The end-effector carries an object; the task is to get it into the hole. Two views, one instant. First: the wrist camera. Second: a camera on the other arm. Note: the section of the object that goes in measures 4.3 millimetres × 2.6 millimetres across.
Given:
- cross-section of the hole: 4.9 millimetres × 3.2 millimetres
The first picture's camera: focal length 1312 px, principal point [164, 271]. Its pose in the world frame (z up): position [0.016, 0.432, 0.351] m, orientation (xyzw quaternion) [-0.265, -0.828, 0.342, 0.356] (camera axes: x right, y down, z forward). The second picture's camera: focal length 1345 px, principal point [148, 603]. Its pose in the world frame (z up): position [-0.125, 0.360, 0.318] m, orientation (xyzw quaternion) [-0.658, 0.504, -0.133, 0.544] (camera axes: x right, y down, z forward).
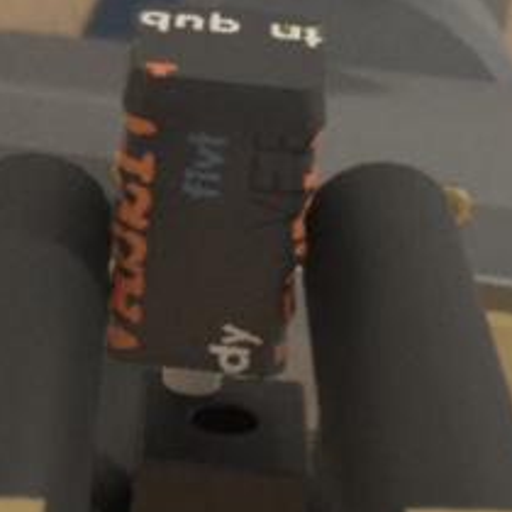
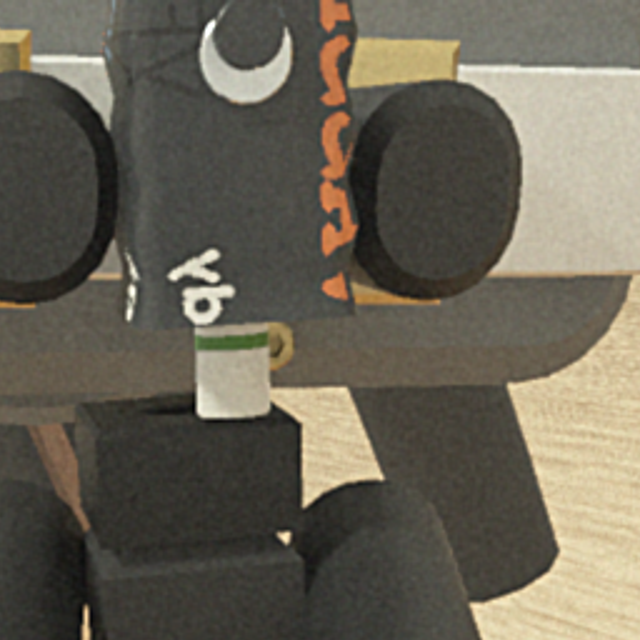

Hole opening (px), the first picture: [224, 418]
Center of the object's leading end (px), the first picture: [191, 383]
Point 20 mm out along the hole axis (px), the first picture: [257, 181]
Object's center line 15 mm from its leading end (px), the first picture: [210, 213]
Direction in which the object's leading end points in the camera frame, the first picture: [-0.08, 0.82, 0.57]
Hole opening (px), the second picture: [182, 409]
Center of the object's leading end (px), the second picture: [233, 413]
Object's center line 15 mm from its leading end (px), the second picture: [226, 147]
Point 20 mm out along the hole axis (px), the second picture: [168, 59]
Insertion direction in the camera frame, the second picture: [0.05, 0.94, 0.32]
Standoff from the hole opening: 0 mm
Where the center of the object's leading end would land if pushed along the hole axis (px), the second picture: [234, 416]
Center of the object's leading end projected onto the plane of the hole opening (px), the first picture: [191, 385]
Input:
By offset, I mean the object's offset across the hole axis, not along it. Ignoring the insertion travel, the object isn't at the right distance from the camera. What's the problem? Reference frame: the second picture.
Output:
It's too close to the camera.
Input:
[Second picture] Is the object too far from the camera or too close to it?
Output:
Too close to the camera, by 3 mm.
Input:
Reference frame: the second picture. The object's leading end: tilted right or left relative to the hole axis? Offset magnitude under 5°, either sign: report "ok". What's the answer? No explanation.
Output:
ok
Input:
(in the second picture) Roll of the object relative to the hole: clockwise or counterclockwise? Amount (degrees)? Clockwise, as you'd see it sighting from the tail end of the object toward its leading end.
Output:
3° clockwise
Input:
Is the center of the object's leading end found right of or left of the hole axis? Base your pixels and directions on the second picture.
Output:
Right
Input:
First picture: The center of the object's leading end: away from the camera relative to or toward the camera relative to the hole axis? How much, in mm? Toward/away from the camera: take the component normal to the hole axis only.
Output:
3 mm away
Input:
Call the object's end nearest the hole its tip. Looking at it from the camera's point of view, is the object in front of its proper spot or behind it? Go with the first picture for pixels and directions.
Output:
behind
